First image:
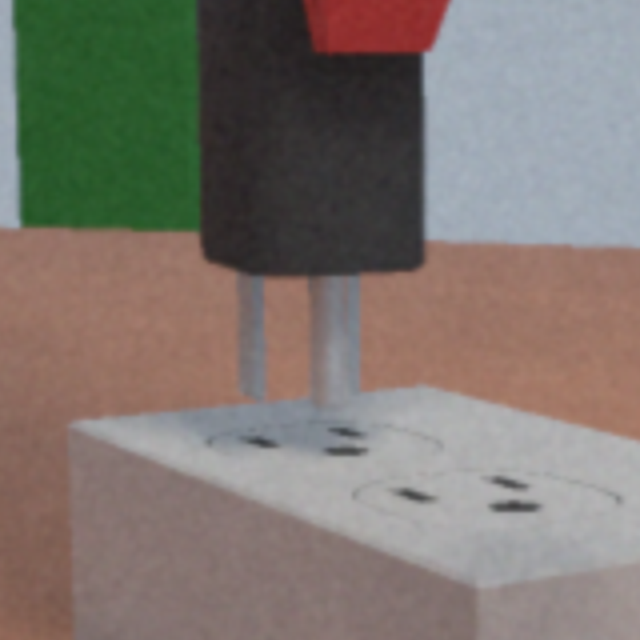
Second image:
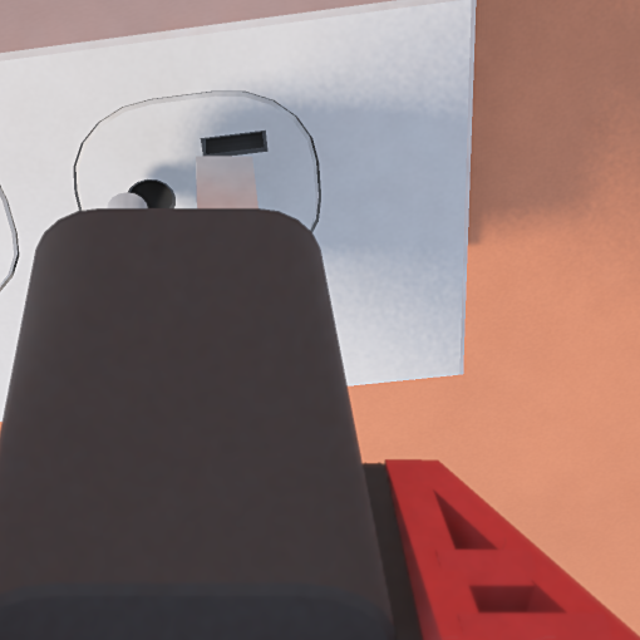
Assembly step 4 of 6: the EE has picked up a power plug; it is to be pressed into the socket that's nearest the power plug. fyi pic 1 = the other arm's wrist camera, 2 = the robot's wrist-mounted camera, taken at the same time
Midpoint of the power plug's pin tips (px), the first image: (313, 400)
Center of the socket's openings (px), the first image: (323, 443)
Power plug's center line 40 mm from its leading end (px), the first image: (309, 79)
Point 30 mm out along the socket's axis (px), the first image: (320, 208)
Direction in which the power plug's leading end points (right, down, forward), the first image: [0.01, 0.99, 0.14]
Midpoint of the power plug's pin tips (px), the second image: (178, 207)
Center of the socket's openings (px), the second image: (198, 194)
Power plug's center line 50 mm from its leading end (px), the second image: (178, 571)
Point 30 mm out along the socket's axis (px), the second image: (203, 360)
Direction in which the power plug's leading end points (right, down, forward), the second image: [0.00, -0.59, 0.81]
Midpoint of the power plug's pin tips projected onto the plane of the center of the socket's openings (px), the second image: (178, 179)
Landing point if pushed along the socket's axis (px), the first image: (313, 448)
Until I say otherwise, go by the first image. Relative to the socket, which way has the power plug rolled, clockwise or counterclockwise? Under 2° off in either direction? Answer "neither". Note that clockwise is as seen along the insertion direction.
Clockwise
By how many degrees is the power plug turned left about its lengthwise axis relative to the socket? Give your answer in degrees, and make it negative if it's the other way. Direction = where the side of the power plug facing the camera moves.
8.1
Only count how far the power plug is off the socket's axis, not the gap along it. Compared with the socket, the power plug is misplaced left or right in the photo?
Left
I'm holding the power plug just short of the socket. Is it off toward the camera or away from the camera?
It's off toward the camera.
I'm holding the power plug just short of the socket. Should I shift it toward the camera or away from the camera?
I should shift it away from the camera.
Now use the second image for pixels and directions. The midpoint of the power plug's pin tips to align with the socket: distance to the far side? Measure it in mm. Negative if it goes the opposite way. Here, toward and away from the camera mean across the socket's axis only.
2
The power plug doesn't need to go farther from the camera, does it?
Yes, it does.
